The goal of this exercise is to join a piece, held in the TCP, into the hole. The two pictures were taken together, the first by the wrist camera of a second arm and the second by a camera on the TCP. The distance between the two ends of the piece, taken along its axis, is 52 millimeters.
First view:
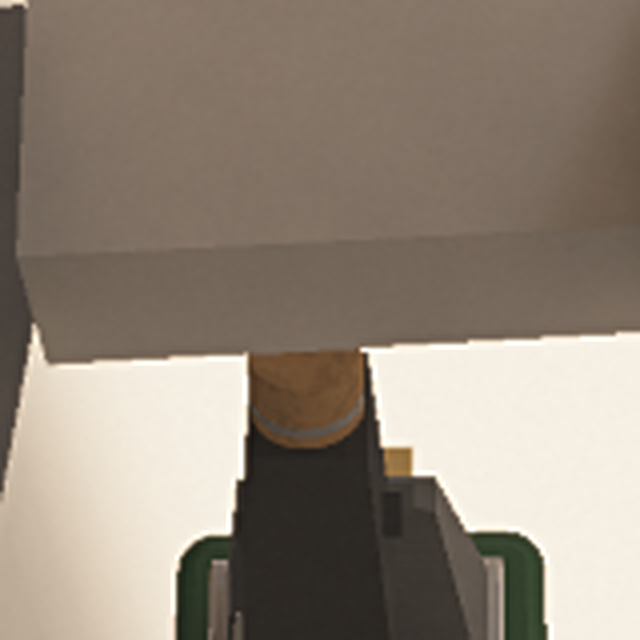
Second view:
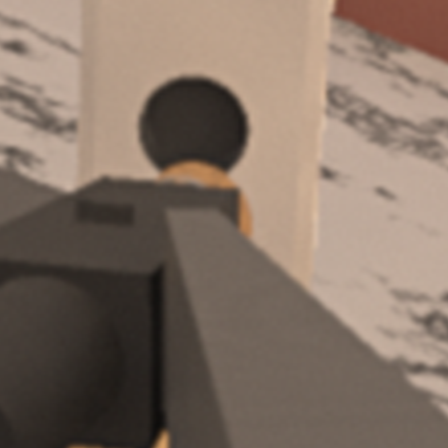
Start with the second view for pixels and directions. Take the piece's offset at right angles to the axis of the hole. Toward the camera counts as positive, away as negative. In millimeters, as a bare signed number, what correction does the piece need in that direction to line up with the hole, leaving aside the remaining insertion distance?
0.9

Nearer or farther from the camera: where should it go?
nearer

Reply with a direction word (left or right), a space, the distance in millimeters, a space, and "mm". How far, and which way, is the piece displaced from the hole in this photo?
right 2.5 mm

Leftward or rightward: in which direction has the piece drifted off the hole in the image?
Rightward

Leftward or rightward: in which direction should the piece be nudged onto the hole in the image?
Leftward

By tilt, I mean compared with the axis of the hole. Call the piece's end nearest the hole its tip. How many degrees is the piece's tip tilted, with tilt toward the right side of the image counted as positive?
13.1°

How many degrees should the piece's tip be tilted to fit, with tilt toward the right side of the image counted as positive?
-13.1°

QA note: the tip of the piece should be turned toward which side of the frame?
Left
